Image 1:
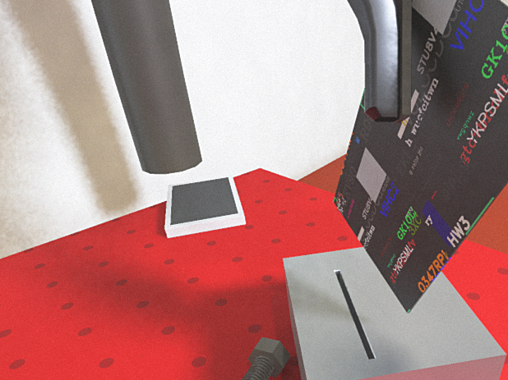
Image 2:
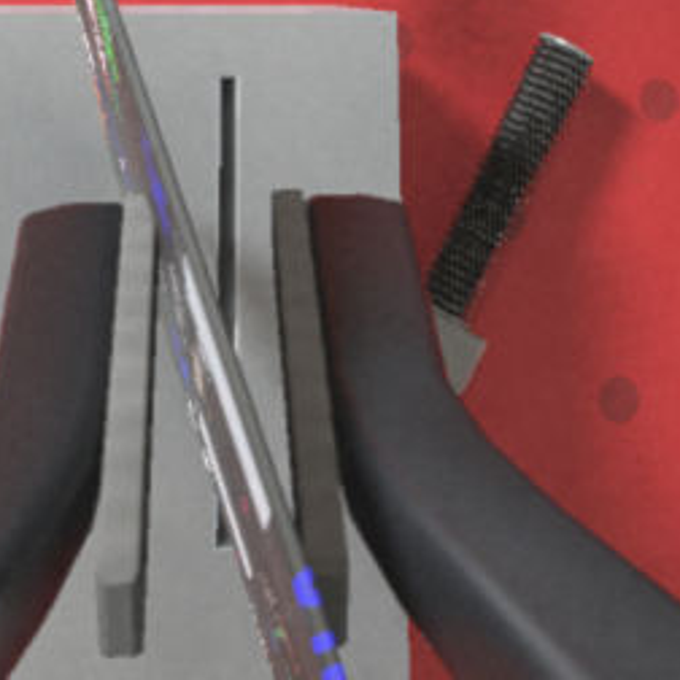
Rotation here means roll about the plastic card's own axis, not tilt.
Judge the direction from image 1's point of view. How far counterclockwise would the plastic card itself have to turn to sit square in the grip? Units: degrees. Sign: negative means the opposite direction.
-19

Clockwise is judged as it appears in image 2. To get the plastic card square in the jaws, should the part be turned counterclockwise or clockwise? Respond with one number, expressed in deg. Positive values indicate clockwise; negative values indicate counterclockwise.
19

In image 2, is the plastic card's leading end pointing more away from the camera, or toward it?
Away

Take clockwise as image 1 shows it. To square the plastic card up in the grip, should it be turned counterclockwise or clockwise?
Clockwise

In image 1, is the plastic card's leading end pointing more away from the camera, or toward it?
Away
